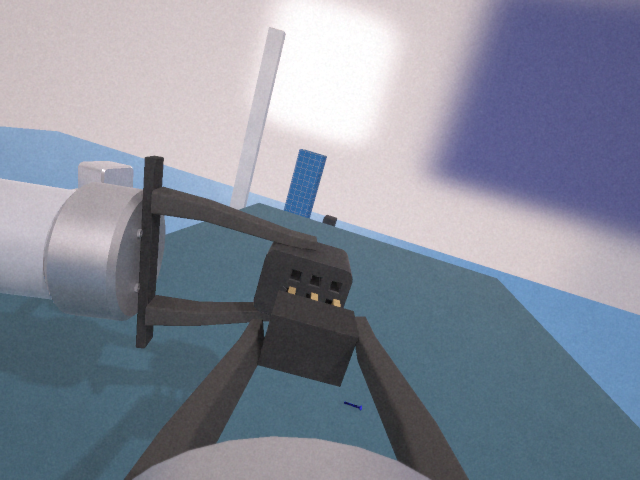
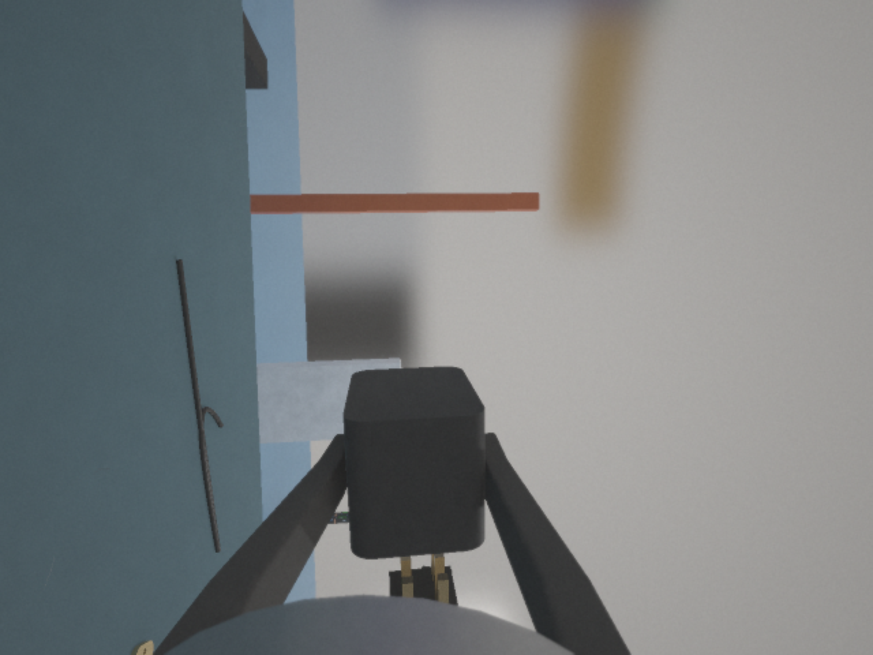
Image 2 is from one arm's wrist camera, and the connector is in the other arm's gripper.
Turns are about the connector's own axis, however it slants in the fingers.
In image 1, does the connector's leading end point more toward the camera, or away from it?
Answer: Away
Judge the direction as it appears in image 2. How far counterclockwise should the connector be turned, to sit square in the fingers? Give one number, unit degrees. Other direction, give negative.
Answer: -18.5
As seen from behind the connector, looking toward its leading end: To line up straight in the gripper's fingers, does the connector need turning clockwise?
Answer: No
